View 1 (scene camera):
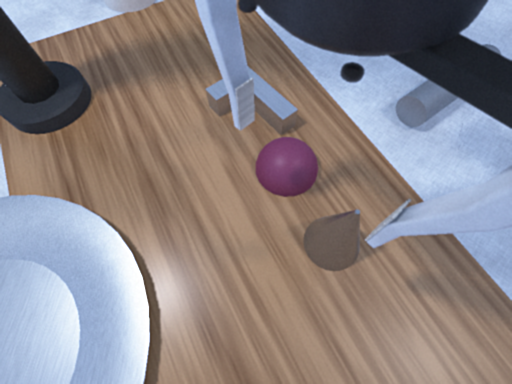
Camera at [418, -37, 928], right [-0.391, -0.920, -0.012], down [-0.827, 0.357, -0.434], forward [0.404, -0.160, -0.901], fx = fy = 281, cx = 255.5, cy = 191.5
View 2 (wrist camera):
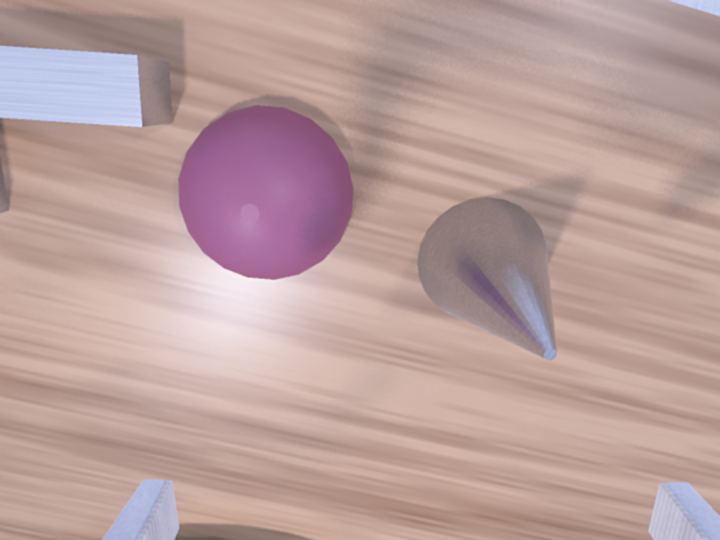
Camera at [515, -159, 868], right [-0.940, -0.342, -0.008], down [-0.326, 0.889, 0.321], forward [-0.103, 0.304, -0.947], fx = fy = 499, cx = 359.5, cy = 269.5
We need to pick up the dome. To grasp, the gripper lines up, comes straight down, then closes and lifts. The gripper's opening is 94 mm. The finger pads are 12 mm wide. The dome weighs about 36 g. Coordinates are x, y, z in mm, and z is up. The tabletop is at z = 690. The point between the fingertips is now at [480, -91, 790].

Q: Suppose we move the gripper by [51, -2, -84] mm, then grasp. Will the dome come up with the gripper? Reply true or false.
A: false

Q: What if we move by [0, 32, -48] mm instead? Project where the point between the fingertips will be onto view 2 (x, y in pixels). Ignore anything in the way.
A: [360, 463]

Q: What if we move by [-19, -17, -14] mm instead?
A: [517, 421]

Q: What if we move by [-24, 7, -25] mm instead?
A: [482, 475]
